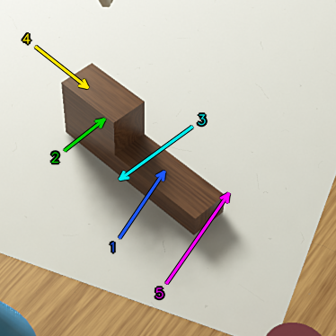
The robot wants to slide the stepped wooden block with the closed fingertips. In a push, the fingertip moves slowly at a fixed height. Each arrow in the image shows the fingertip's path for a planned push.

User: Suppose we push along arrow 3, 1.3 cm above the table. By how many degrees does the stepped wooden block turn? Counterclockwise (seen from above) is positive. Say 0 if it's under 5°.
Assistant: -37
